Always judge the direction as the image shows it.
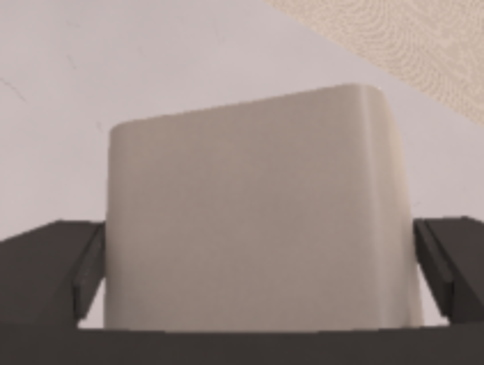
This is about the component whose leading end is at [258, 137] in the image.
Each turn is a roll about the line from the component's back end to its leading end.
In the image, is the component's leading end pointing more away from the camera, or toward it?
away
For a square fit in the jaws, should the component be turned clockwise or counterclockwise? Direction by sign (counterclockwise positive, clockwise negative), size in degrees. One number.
-16
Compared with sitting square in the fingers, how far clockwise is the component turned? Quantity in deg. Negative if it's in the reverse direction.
-16
